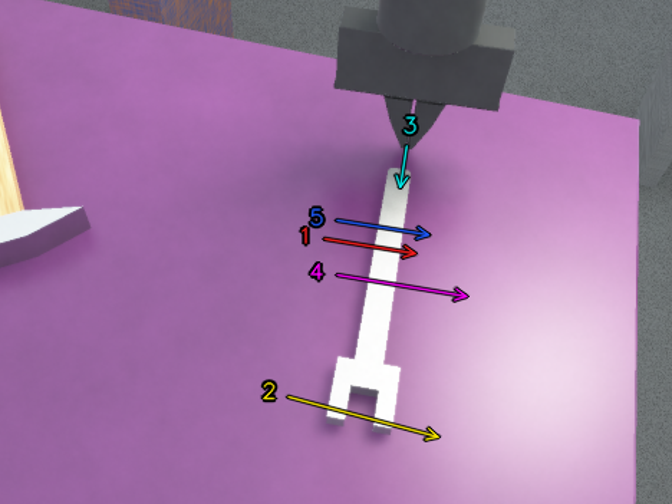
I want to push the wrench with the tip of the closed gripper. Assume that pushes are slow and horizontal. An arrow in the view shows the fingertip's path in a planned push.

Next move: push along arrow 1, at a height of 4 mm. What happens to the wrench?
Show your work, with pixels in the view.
The push goes from (324, 238) to (415, 253).
In the view, it goes mostly right.
The center of mass is at (379, 294).
The push's line passes above the center of mass.
Pushing right, above the center of mass, turns it clockwise.
Answer: It slides, and turns clockwise by about 20° (seen from above).
